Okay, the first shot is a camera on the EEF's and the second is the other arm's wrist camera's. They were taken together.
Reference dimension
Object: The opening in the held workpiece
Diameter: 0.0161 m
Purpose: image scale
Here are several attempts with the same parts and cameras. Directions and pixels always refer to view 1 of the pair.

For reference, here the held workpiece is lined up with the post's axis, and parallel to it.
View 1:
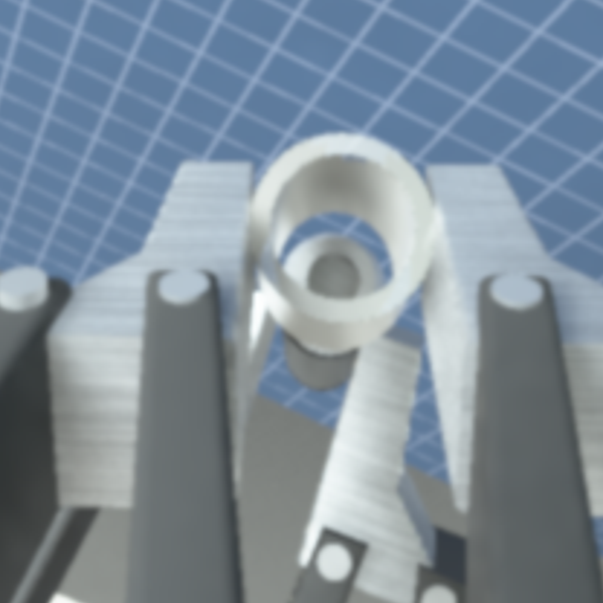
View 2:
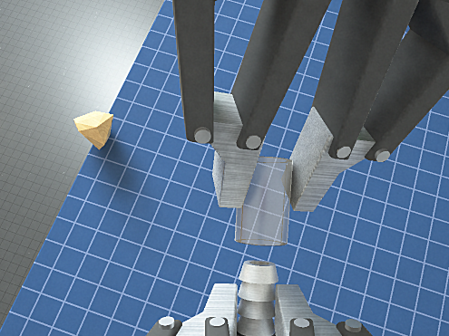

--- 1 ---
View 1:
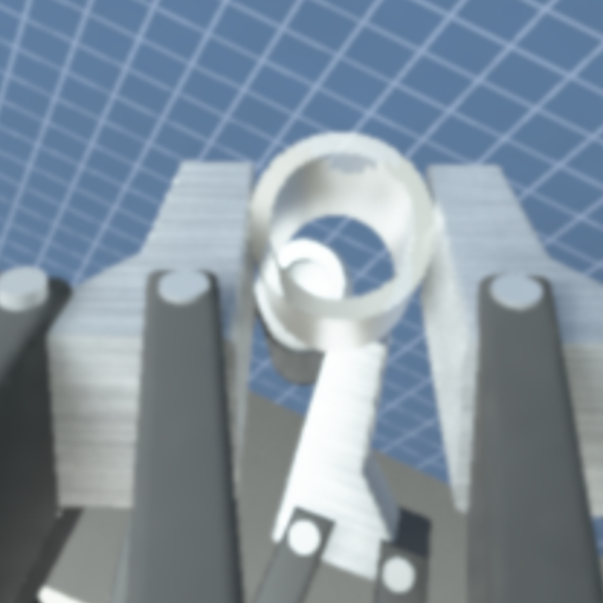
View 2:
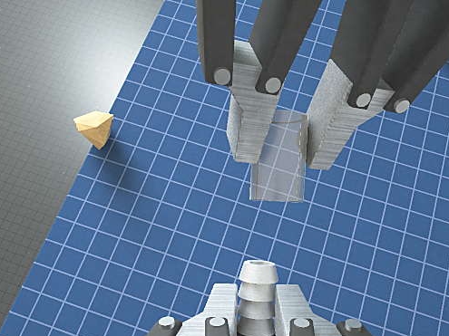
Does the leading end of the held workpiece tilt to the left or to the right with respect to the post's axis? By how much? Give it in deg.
0°
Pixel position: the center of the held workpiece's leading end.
[336, 272]
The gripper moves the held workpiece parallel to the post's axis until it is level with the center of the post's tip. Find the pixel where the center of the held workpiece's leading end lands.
[332, 297]
